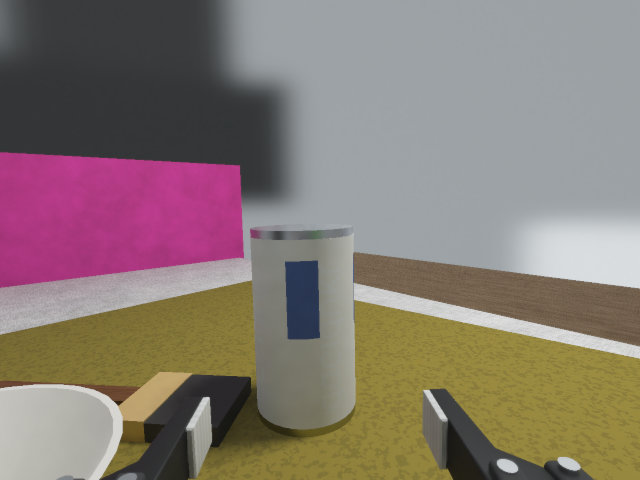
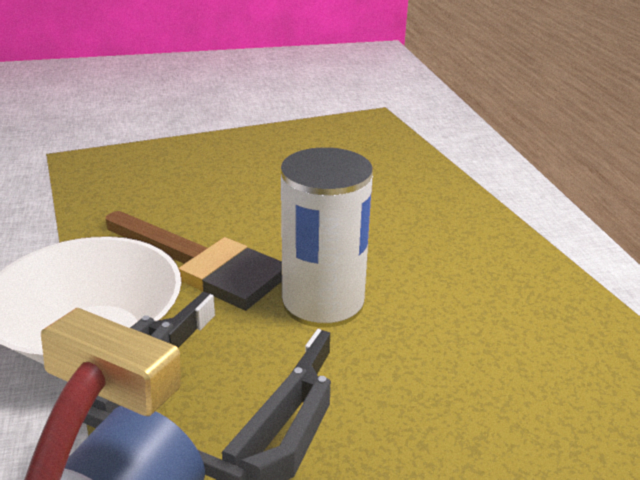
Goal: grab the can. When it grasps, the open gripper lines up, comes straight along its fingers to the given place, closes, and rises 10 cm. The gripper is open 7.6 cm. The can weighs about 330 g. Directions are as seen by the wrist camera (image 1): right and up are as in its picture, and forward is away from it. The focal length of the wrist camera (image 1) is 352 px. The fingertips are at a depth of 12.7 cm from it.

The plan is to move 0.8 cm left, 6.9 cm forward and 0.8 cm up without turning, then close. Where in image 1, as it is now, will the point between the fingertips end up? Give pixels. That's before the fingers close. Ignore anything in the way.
[303, 338]

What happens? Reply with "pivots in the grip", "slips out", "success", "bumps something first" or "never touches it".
never touches it
